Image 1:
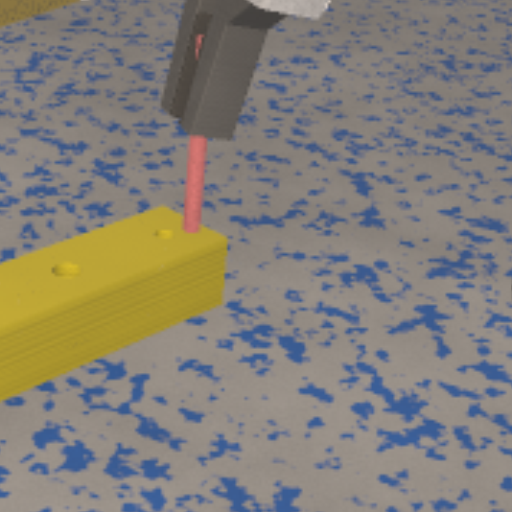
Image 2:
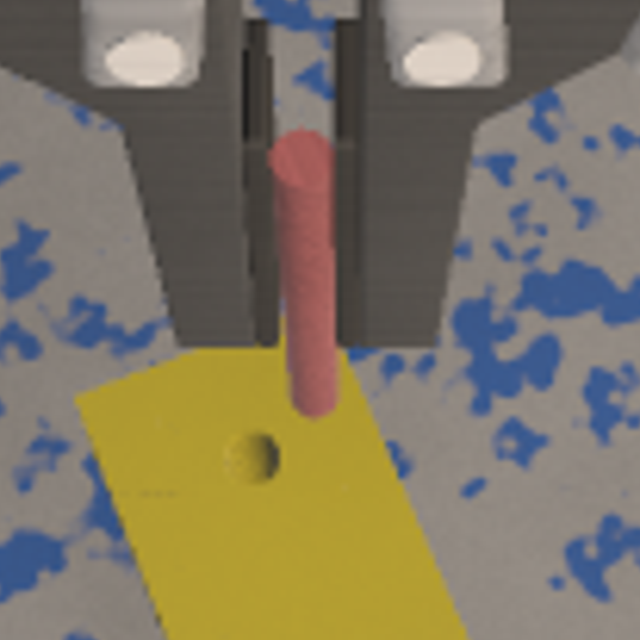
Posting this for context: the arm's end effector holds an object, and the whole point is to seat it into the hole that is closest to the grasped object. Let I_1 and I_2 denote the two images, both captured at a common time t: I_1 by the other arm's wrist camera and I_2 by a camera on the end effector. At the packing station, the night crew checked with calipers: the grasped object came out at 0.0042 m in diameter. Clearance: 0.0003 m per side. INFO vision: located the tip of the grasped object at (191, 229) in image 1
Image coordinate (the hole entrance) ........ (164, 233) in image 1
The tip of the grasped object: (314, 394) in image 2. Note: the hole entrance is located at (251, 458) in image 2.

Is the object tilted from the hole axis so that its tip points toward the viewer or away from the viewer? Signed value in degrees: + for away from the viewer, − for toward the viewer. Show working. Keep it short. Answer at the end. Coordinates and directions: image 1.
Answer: If it were straight, the object would be seen about 64° from end-on
It's seen about 64° from end-on
Its top leans 64 - 64 = 0°
Answer: 0
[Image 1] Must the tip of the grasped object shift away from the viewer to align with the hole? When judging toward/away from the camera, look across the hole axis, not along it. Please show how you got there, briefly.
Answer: Image 1: tip at (191, 229), hole at (164, 233)
Image 2: tip at (314, 394), hole at (251, 458)
Let g be the gap along the axis, d the offset away from image 1's camera, and s the offset to the right in image 1
s ≈ 6.3 mm
In image 1 it looks 1.5 mm out along the axis: 0.9 g + 0.44 d = 1.5
In image 2 it looks 5.9 mm across the axis (right is positive): -0.85 d + 0.53 s = 5.9
Solving: g = 3.1 mm, d = -3.0 mm
Answer: Yes
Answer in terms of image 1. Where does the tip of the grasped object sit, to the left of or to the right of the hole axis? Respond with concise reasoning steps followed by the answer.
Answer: Tip at (191, 229), hole at (164, 233)
Gap along the axis ≈ 3.2 mm
Pushed straight in, it lands at (190, 241)
Its miss has a component of 26.3 px to the right
Scale that way ≈ 4.17 px/mm
Offset = 26.3 / 4.17 = 6.3 mm
Answer: Right
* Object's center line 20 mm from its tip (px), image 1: (197, 151)
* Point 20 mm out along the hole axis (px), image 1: (169, 157)
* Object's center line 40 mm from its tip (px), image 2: (304, 204)
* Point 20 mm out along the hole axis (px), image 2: (240, 380)
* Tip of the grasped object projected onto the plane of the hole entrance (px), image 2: (315, 406)
